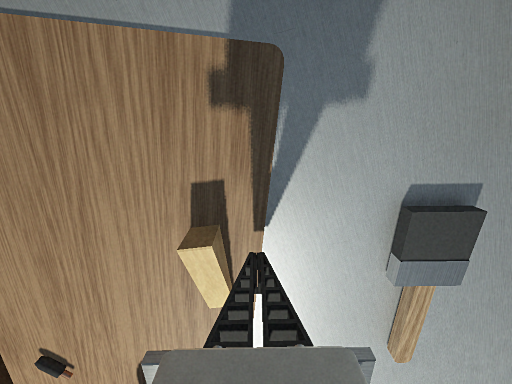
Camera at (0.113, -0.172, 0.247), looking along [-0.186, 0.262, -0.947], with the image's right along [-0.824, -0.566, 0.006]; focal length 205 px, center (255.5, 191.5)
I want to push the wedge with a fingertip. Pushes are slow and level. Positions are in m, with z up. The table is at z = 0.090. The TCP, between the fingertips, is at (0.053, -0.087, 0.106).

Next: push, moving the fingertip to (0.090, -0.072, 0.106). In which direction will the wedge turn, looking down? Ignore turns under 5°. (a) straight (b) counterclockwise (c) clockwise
b

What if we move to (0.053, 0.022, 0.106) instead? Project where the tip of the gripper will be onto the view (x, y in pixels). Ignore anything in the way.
(191, 337)

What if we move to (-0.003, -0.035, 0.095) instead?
(273, 314)
